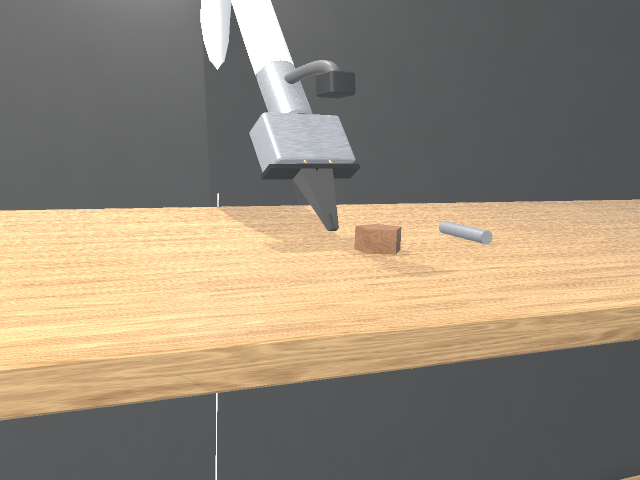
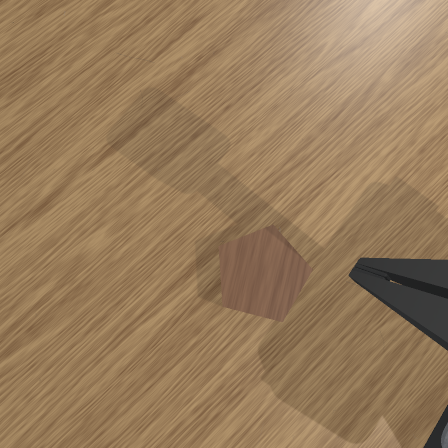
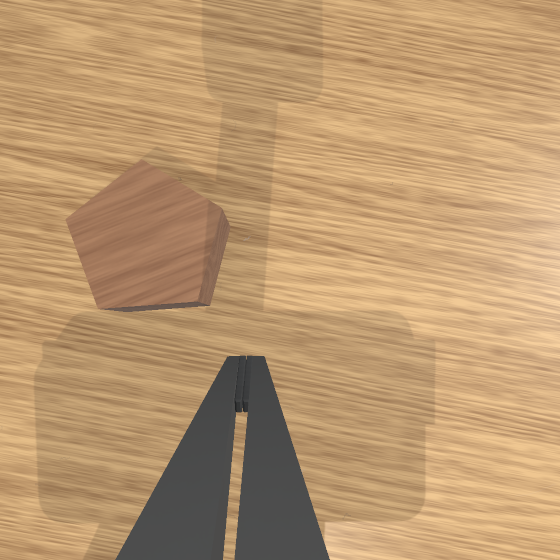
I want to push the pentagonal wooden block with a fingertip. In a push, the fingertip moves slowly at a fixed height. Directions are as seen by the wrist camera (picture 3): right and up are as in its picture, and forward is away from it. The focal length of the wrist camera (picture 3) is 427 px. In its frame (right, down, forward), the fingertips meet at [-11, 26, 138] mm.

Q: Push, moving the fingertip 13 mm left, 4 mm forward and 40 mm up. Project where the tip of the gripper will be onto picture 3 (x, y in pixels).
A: [209, 240]

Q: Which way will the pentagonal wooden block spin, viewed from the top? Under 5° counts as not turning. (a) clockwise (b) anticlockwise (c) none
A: b

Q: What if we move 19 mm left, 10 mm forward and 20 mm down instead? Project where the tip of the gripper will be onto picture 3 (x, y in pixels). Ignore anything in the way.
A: [193, 412]
